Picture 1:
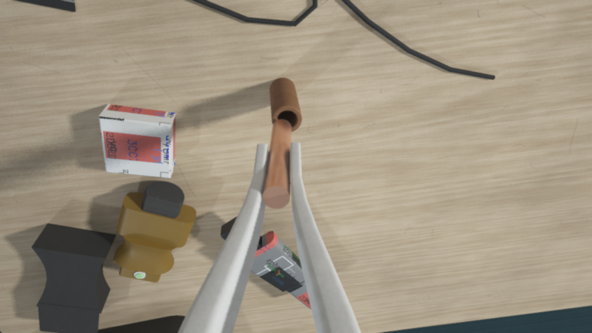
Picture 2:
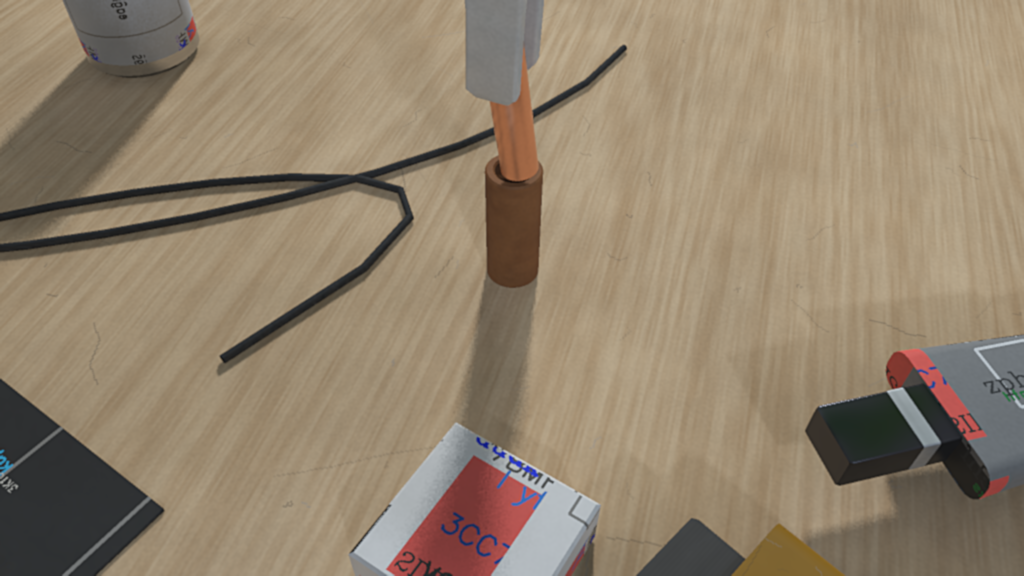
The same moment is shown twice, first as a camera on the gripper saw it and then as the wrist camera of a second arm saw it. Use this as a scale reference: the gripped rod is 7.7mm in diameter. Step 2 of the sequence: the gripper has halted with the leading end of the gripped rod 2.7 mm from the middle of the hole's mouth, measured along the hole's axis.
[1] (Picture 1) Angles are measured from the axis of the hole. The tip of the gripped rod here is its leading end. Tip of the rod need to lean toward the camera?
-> Yes
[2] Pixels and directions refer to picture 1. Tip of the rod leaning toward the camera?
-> No
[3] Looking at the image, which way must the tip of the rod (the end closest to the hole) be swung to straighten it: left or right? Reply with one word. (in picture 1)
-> left
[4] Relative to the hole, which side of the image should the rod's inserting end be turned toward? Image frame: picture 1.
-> Left
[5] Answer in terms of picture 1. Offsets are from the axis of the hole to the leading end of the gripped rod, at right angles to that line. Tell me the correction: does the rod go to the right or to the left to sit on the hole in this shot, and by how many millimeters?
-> To the right, 2 millimeters
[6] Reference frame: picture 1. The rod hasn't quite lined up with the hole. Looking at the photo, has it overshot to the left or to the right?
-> It has overshot to the left.
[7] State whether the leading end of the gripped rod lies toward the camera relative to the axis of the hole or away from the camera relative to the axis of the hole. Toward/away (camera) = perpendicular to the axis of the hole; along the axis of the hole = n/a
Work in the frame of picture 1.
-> away
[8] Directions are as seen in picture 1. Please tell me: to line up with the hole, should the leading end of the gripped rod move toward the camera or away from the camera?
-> toward
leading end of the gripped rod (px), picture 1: [281, 128]
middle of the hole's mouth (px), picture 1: [287, 120]
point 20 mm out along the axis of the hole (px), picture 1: [290, 146]
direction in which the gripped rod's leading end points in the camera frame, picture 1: [0.01, -0.49, 0.87]
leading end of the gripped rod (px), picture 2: [519, 167]
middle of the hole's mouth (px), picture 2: [514, 169]
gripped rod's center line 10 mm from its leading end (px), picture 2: [514, 129]
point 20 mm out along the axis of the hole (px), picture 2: [515, 86]
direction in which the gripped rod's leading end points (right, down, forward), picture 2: [0.11, 0.63, 0.77]
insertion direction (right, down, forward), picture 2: [-0.01, 0.67, 0.74]
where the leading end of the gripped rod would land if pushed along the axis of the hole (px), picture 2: [519, 178]
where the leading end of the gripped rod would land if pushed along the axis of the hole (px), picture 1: [281, 125]
